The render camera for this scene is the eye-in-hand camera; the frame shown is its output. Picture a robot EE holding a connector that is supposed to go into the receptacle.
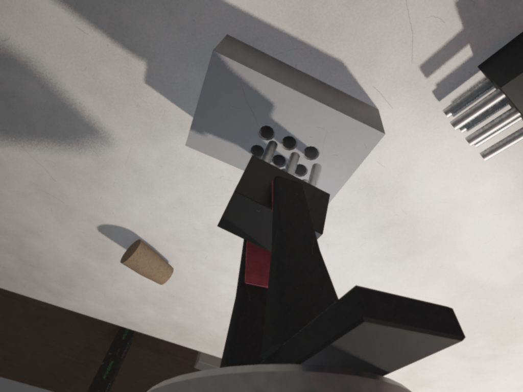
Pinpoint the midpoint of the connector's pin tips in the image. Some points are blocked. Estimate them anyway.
(289, 164)
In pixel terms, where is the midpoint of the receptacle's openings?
(283, 152)
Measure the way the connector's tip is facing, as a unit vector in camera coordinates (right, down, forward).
[0.27, -0.67, 0.69]
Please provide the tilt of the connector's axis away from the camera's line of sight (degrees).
39
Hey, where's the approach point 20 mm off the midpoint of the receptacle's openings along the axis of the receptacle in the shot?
(279, 176)
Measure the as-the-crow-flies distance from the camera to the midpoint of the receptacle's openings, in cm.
15.8 cm
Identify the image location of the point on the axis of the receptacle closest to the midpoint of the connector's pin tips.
(282, 156)
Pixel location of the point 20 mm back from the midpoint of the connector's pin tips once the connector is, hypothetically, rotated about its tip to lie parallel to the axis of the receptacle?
(285, 189)
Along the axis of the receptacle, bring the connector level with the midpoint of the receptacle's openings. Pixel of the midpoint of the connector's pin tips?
(290, 159)
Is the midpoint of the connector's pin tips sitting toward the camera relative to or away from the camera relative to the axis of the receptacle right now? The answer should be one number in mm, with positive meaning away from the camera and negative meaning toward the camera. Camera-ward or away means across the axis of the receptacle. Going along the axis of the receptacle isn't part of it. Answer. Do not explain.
+3.8
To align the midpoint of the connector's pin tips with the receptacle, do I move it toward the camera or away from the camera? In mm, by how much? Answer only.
3.8 mm toward
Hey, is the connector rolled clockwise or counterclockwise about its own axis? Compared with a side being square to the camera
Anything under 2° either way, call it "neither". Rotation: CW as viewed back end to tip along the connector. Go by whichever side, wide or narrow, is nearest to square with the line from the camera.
Clockwise
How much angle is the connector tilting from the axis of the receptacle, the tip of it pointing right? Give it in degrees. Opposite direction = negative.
+7
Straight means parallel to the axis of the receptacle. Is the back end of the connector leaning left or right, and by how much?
Left, 7°
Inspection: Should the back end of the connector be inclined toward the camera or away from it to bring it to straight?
The back end should be inclined 4° toward the camera.
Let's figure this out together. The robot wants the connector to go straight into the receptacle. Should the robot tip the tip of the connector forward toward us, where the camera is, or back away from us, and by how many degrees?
Back away from us, 4 degrees.
